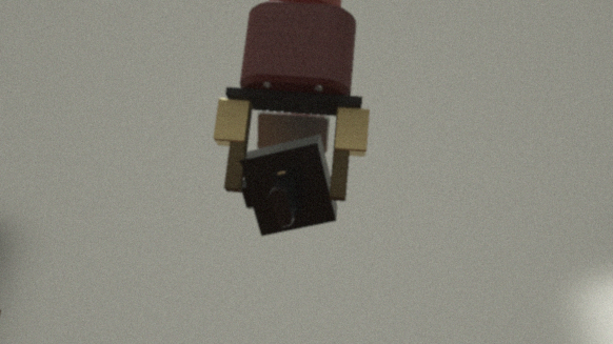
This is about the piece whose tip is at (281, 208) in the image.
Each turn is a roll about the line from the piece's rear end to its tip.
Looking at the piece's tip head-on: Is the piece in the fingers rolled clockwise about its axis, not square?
No
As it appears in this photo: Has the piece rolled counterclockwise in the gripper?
Yes
